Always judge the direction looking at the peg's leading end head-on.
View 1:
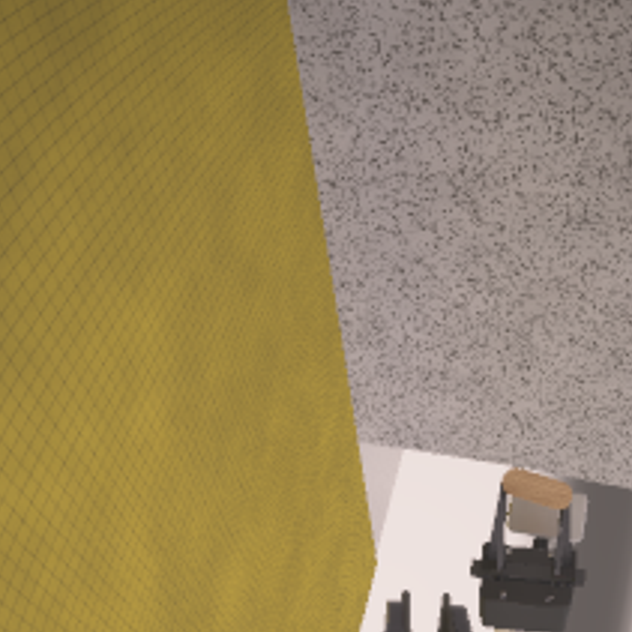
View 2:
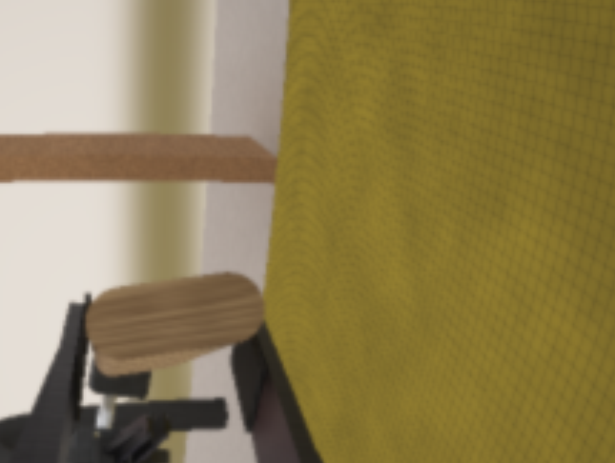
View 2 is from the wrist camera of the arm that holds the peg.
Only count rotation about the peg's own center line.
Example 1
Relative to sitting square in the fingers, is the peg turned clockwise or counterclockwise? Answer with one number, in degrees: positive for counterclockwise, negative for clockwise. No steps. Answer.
-13
